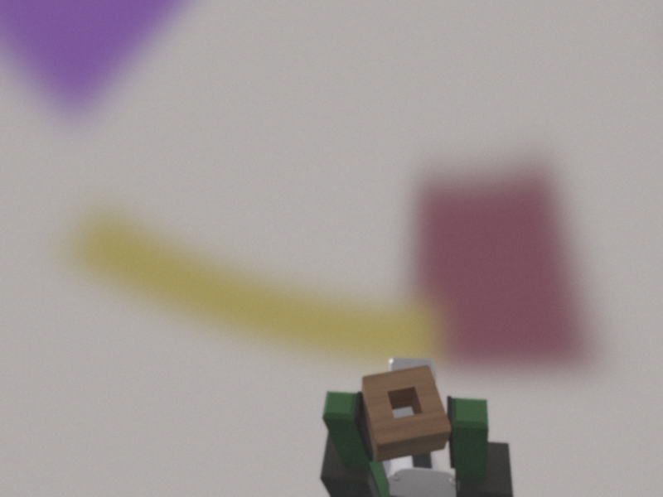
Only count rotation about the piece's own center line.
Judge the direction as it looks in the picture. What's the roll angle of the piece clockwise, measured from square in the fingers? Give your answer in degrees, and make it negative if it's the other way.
-19
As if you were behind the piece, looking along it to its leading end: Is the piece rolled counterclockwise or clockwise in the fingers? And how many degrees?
clockwise, 19°
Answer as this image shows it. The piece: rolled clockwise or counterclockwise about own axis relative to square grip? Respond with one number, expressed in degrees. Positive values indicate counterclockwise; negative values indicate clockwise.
19
